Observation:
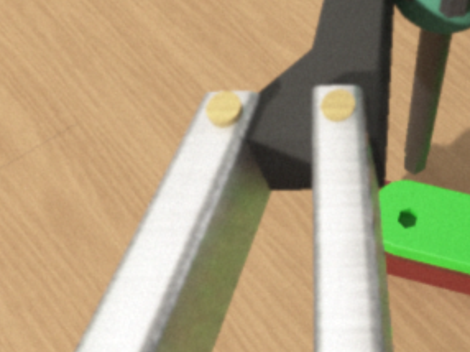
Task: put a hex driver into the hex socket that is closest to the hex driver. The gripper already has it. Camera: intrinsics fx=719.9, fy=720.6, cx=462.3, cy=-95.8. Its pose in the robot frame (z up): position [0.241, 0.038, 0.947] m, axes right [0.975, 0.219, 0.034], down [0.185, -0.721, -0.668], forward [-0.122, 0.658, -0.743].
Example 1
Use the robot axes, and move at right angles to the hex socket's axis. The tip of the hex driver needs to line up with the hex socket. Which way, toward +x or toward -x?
-x
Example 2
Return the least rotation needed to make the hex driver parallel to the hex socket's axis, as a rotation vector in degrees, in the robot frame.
[-1, -5, 0]
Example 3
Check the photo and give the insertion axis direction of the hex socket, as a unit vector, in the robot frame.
[0.00, 0.00, -1.00]
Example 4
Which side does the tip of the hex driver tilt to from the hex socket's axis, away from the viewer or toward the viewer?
away
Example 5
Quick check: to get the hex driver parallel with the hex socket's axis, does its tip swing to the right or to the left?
right
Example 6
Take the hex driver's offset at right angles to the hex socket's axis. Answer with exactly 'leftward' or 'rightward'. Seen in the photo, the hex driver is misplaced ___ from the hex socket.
rightward
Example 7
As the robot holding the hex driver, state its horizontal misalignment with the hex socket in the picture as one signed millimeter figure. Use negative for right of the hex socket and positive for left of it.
-2.9 mm
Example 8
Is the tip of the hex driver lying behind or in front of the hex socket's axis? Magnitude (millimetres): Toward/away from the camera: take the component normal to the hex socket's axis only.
in front, 2.9 mm
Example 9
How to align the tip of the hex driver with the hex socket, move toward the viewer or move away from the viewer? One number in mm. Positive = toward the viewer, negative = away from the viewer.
-2.9
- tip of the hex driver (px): x=414, y=163
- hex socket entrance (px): x=407, y=218
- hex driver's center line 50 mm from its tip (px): x=428, y=81
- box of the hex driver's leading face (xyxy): [404, 152, 425, 175]
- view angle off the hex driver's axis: 20°
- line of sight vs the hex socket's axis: 19°
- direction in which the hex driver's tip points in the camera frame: [-0.11, 0.63, 0.77]
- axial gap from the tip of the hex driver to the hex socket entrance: 50.8 mm
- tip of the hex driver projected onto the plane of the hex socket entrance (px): x=417, y=226
